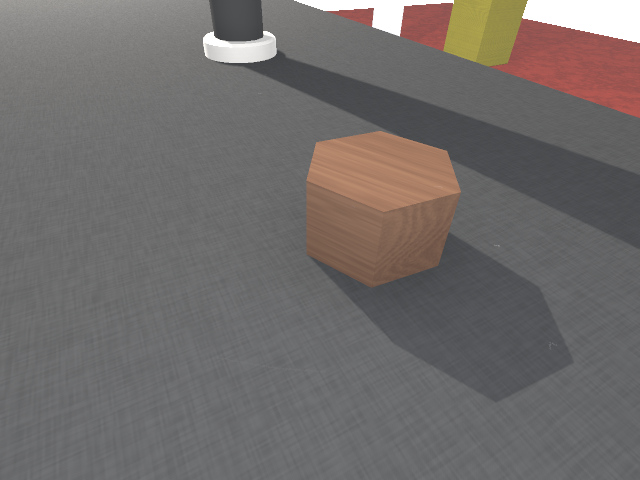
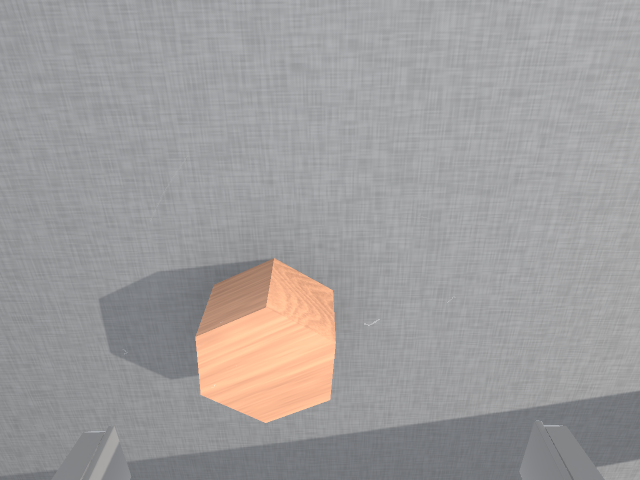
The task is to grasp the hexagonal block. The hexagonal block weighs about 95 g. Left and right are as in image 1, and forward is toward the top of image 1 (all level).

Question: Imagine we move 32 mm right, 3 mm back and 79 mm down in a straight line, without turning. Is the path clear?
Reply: Yes.
